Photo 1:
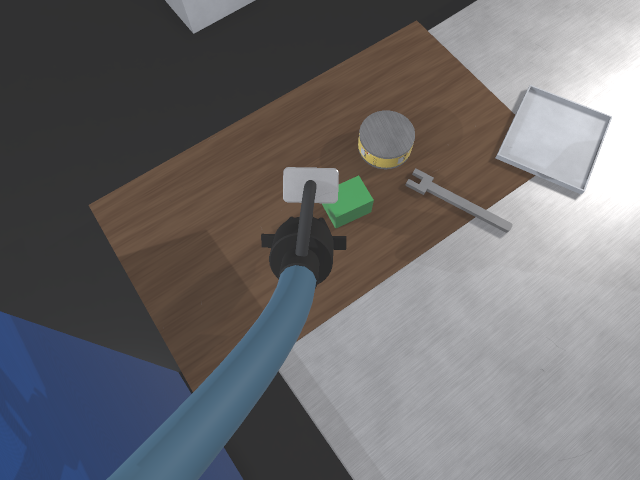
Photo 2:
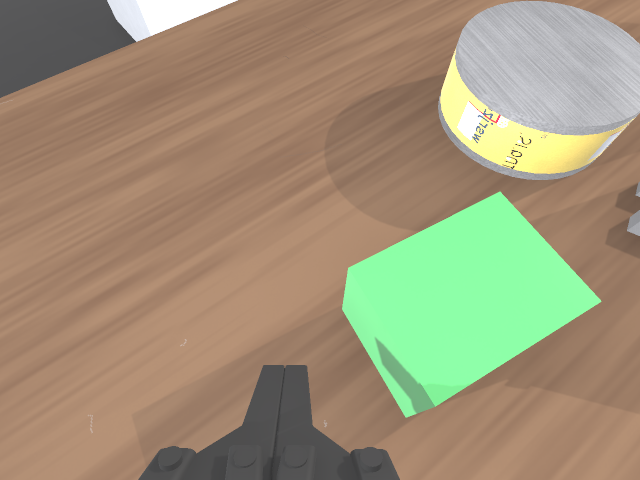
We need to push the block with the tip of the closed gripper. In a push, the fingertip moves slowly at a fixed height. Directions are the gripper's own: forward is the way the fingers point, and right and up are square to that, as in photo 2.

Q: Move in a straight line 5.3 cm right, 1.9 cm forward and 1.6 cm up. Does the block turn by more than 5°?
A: No

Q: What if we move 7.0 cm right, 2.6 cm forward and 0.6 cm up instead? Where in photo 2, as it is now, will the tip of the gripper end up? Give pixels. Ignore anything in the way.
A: (499, 314)

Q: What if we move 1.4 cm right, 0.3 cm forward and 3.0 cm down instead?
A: (333, 450)
